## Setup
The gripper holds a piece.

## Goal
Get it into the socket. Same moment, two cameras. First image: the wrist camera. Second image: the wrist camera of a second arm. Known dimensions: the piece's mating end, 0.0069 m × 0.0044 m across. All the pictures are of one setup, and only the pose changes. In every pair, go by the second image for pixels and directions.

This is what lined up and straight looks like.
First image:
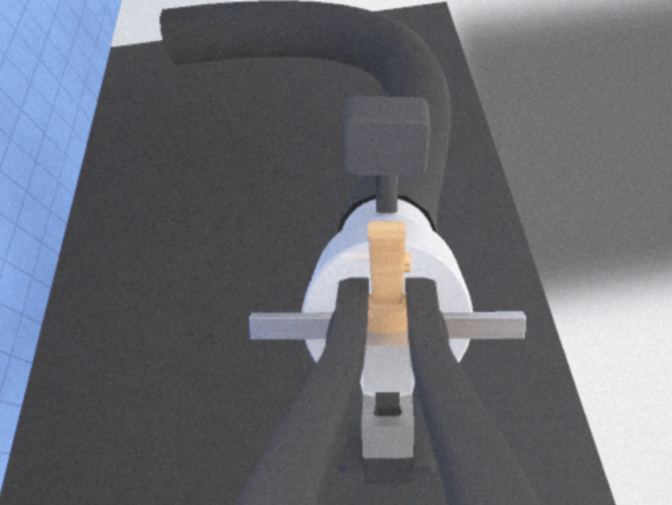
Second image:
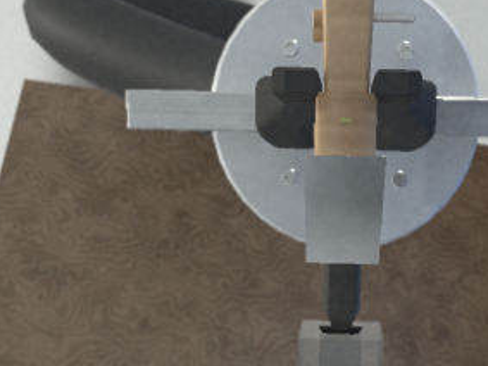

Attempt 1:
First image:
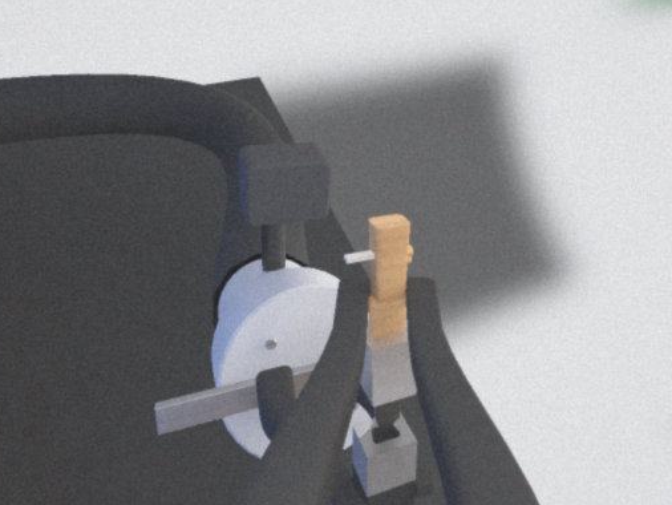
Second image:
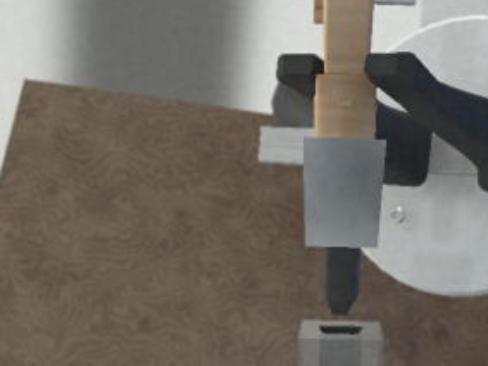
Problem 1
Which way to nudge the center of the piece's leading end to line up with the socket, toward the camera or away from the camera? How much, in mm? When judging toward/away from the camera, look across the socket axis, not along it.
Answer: 0 mm

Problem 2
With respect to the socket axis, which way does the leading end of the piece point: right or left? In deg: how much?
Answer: left, 0.4 degrees

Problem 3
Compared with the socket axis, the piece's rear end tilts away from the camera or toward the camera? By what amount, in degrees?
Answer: toward, 0.2 degrees

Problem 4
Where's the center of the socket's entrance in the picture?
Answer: [340, 329]

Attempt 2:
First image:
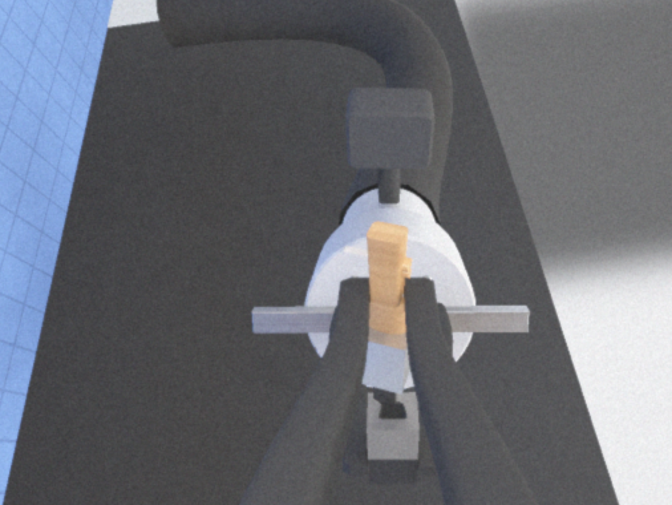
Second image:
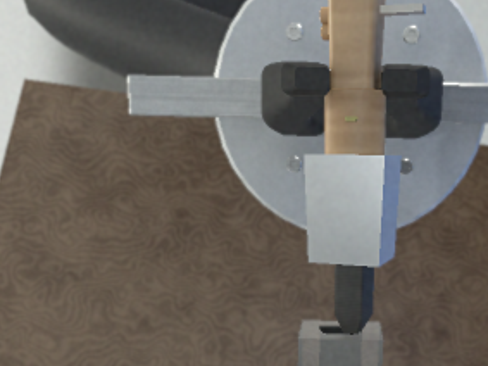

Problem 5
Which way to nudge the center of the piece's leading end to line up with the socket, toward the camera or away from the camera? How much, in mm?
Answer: away, 2 mm

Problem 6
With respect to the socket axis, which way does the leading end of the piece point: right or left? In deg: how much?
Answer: right, 0.5 degrees

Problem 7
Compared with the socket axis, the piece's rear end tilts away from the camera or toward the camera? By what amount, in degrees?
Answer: 0.0 degrees

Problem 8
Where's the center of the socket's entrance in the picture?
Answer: [340, 329]
